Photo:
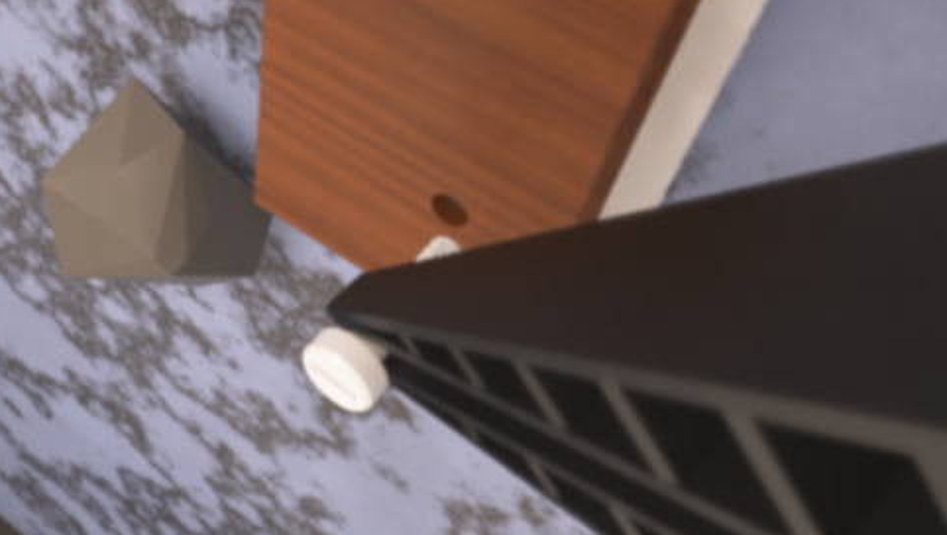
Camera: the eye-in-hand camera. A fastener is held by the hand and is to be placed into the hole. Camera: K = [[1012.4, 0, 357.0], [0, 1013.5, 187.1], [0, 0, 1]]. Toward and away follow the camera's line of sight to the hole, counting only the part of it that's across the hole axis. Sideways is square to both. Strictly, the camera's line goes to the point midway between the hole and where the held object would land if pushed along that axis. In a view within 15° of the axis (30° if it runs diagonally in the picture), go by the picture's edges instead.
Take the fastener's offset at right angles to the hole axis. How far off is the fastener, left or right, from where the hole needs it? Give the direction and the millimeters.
3.9 mm right
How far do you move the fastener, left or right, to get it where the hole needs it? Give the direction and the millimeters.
3.9 mm left
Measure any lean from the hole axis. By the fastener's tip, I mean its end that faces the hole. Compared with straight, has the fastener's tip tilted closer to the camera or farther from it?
Closer to the camera.
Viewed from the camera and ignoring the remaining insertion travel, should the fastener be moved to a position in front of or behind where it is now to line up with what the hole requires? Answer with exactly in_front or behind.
behind
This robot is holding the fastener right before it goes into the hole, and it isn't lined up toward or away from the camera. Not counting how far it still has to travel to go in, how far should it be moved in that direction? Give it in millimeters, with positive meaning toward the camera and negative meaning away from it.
-1.7 mm
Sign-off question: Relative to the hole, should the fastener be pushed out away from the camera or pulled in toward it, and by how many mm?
Out away from the camera, 1.7 mm
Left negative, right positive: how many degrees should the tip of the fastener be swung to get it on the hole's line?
-2°
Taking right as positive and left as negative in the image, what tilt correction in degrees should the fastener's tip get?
-2°
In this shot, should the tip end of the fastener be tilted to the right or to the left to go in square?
It should be tilted to the left.
